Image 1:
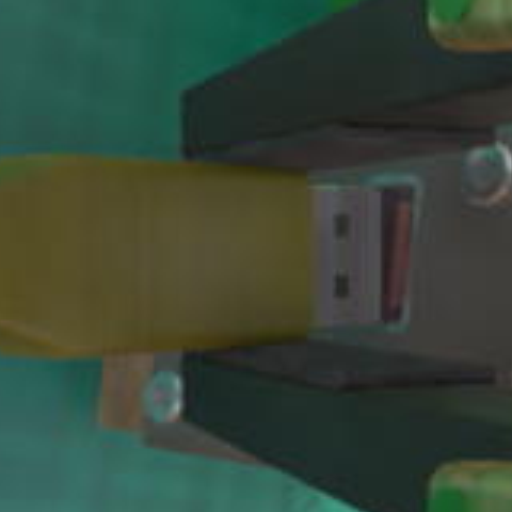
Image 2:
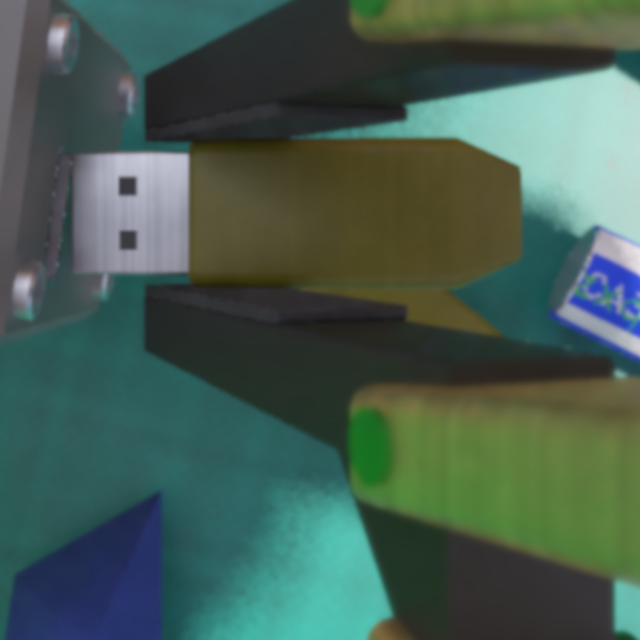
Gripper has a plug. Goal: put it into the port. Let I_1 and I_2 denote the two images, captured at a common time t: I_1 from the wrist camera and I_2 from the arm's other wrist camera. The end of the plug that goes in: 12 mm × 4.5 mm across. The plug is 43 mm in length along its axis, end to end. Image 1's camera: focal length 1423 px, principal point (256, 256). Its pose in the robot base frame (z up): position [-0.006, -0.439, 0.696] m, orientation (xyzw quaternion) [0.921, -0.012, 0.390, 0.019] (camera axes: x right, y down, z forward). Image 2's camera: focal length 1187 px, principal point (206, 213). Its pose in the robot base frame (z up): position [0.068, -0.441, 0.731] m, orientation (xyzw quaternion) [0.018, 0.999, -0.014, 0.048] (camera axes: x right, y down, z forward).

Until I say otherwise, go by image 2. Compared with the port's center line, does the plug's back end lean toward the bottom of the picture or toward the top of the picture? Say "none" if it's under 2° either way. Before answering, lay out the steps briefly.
Tip at (76, 213)
30 mm back along its center line: (376, 213)
If it were straight, that would be at (373, 254)
The difference has a component of 40.9 px toward the top of the picture
At about 10.22 px/mm, that's 40.9 / 10.22 = 4.0 mm
Its back end leans asin(4.0 / 30) = 8° that way, so its tip points toward the bottom of the picture
Final answer: Up
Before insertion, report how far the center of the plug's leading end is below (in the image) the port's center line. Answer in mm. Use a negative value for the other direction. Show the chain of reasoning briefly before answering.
Tip at (76, 213), port at (57, 216)
Gap along the axis ≈ 1.5 mm
Pushed straight in, it lands at (61, 211)
Its miss has a component of 5.4 px toward the top of the picture
Scale that way ≈ 10.0 px/mm
Offset = 5.4 / 10.0 = 0.5 mm
Final answer: -0.5
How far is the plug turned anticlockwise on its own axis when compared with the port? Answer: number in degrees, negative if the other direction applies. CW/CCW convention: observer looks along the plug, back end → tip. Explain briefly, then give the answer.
Across its tip, its midline runs from (76, 153) to (76, 272)
Matched to the port, that would run from (76, 153) to (75, 272)
So it's rolled about 2° anticlockwise
Final answer: +2
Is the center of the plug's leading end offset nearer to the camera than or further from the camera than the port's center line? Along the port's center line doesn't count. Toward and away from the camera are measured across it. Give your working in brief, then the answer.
Image 2: tip at (76, 213), port at (57, 216)
Image 1: tip at (363, 256), port at (386, 252)
Let g be the gap along the axis, d the offset away from image 2's camera, and s the offset downward in image 2
s ≈ -0.5 mm
In image 2 it looks 1.8 mm out along the axis: 0.98 g + 0.22 d = 1.8
In image 1 it looks 2.0 mm out along the axis: 0.63 g + 0.77 d + 0.11 s = 2.0
Solving: g = 1.5 mm, d = 1.4 mm
Final answer: Further
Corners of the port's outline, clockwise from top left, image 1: (371, 183), (416, 183), (401, 324), (357, 320)
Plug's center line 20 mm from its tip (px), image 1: (205, 256)
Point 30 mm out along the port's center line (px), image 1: (138, 198)
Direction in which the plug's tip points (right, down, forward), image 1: [0.68, 0.00, 0.73]
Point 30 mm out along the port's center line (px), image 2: (358, 257)
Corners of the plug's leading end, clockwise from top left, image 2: (71, 152), (81, 154), (81, 271), (71, 273)
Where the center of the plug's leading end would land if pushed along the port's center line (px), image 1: (373, 258)
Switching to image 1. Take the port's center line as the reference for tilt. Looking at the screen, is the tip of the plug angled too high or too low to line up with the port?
Too high
